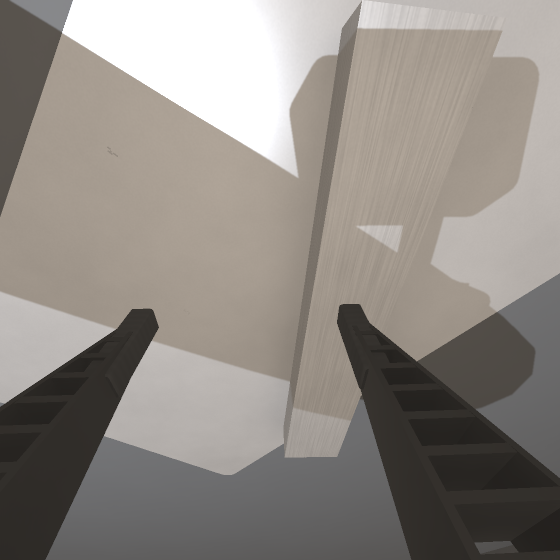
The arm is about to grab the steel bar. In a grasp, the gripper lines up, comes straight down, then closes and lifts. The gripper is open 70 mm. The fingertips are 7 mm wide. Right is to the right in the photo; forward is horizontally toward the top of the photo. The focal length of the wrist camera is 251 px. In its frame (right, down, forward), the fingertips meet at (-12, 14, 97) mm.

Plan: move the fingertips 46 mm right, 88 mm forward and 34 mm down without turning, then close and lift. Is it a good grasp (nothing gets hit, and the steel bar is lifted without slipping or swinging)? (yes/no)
no
